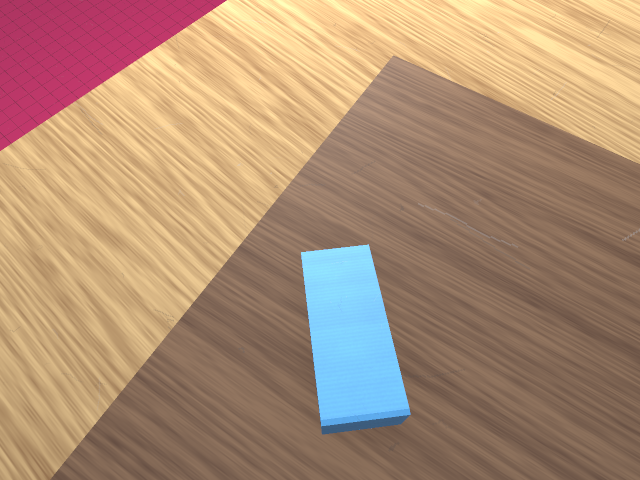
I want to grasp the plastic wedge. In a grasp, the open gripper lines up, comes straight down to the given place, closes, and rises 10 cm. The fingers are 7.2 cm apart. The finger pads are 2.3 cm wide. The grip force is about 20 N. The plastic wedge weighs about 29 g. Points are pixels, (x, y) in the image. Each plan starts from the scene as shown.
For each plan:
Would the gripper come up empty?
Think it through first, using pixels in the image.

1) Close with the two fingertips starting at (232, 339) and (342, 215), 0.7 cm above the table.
Way in: clear.
The fingers overlap it by 0.3 cm from their tips.
They meet a corner or a slope.
That's too steep for friction to hold.
Answer: Yes.

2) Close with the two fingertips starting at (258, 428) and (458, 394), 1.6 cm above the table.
Way in: clear.
The fingers overlap it by 0.9 cm from their tips.
Width at the pads: 3.0 cm
Once gripped, the pads press on it head-on.
Weight: about 29 g
Center of mass: (351, 351), 2.2 cm horizontally from the middle of where it's gripped
The pads can hold that.
Answer: No.

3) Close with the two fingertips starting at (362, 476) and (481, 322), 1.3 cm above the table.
Way in: clear.
The fingers overlap it by 1.1 cm from their tips.
They meet a corner or a slope.
That's too steep for friction to hold.
Answer: Yes.
